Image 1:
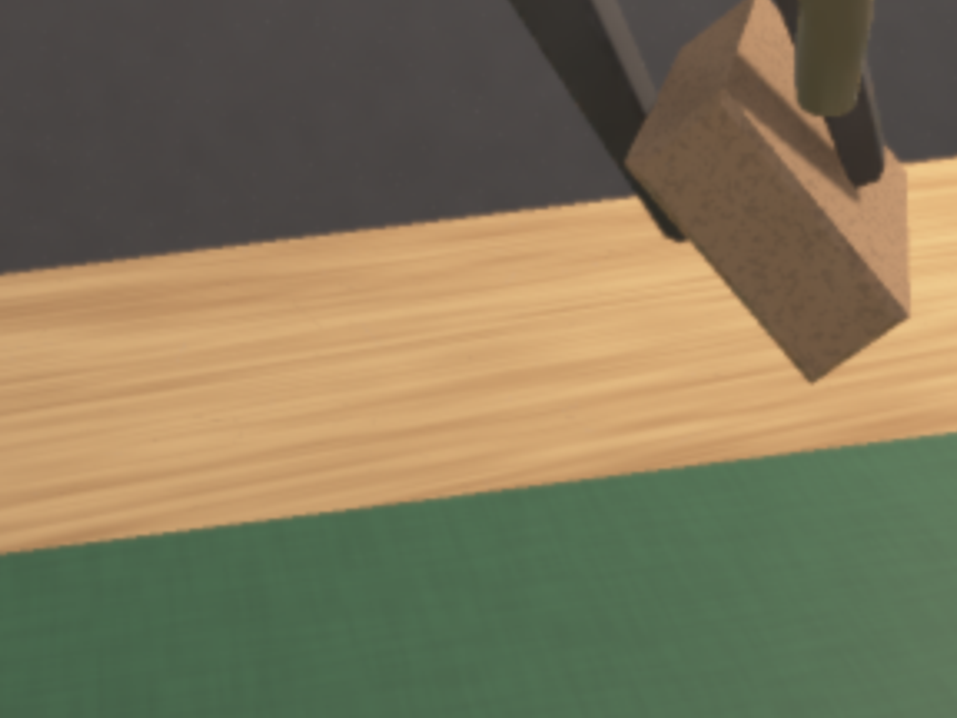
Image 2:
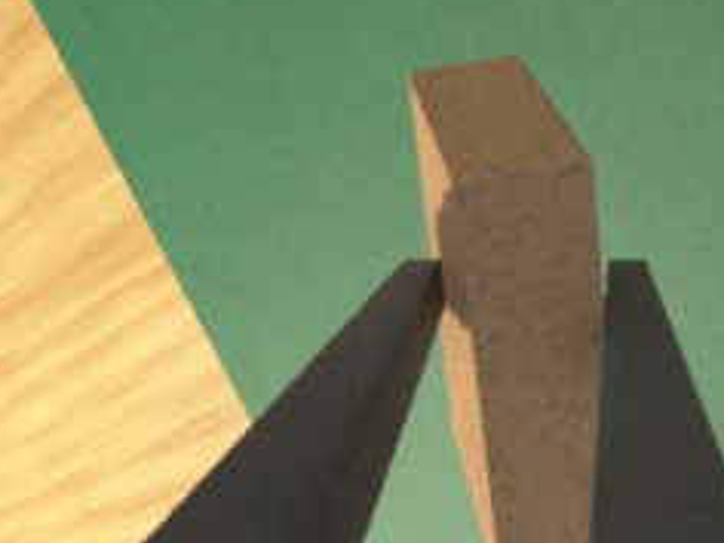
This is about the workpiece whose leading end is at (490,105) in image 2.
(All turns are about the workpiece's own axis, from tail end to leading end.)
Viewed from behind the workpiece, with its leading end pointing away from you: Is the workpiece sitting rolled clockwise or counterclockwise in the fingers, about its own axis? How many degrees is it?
clockwise, 18 deg
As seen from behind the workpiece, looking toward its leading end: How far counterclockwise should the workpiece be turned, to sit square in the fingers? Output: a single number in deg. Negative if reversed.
18
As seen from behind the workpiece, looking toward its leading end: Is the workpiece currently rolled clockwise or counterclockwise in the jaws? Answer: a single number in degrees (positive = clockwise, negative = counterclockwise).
18
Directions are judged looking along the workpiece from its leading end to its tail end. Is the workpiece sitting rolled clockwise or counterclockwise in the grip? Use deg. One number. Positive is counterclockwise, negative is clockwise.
18
